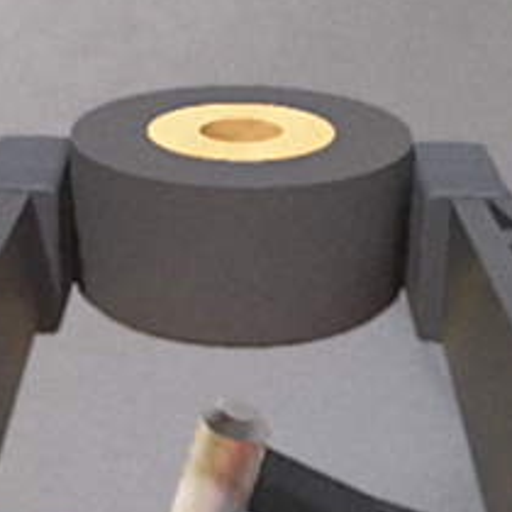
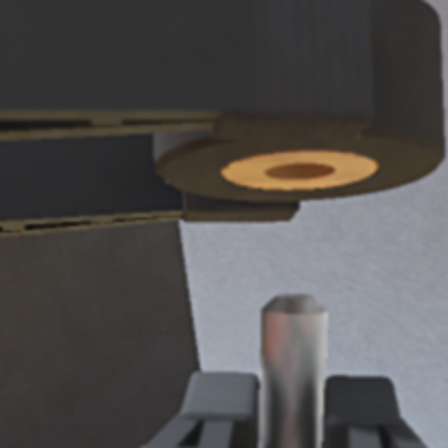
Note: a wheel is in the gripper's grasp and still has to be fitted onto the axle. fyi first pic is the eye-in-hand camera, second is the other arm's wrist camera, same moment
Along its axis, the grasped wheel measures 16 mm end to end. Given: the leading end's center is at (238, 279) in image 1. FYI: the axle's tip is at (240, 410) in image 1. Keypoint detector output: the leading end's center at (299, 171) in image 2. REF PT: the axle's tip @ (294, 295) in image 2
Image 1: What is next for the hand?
Swing the wheel's back end 14 deg to the right and 3 deg further from the camera, pivoting on its leading end. Shift the wheel 0.0041 m to the right. Then guide it straight on.
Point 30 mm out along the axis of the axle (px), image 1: (322, 143)
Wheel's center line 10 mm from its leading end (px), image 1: (240, 186)
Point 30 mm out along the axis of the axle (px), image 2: (303, 19)
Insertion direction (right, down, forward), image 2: [-0.02, 0.98, 0.21]
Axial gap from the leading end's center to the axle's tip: 0.0138 m
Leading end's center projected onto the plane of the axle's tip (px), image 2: (296, 292)
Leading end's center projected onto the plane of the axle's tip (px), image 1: (203, 396)
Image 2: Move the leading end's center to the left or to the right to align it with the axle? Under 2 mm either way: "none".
none
